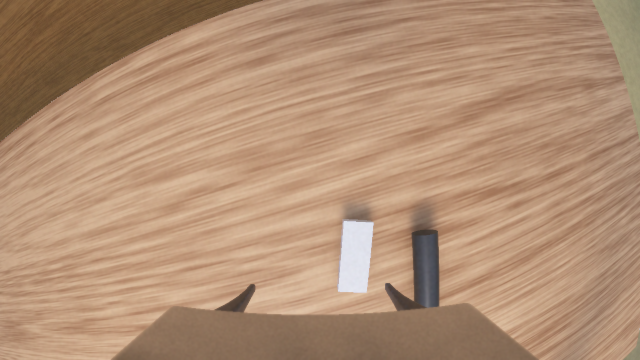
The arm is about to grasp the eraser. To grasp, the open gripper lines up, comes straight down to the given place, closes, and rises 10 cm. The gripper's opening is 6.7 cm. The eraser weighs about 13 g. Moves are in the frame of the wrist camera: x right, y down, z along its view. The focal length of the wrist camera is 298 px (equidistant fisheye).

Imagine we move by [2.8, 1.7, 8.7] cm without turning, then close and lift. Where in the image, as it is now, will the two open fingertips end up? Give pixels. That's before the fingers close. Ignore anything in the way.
[313, 270] and [394, 267]

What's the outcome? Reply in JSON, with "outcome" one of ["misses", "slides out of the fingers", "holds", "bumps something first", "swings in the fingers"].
{"outcome": "holds"}

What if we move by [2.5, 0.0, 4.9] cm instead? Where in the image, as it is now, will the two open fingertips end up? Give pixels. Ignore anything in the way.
[307, 262] and [405, 259]
